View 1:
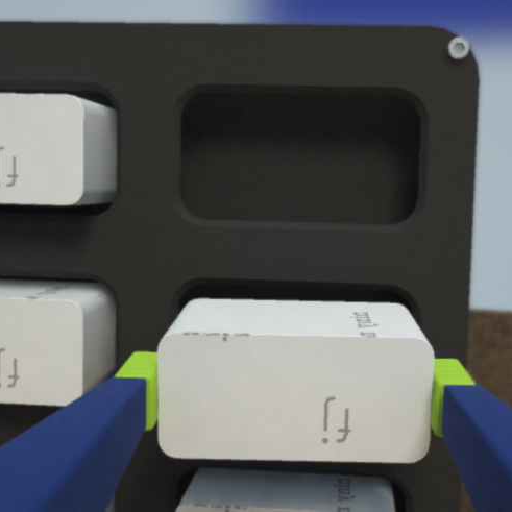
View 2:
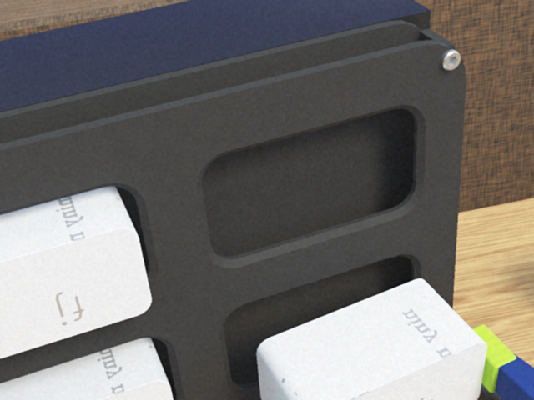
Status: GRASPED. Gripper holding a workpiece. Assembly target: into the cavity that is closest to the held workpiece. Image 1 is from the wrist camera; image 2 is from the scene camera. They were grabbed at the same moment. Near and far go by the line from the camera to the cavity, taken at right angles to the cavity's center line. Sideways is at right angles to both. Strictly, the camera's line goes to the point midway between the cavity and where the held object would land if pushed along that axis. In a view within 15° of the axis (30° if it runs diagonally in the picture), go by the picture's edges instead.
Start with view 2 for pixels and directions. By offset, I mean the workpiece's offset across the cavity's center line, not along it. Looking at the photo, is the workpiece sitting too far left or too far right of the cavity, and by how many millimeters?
Too far right, 2 mm
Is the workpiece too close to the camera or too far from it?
Too close
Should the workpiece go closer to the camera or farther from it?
Farther
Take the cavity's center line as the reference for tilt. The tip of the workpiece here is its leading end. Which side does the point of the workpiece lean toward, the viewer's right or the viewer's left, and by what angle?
The viewer's left, 2°
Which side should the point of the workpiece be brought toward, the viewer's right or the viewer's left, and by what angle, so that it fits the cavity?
The viewer's right, 2°
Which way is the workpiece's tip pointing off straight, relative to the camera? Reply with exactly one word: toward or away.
toward
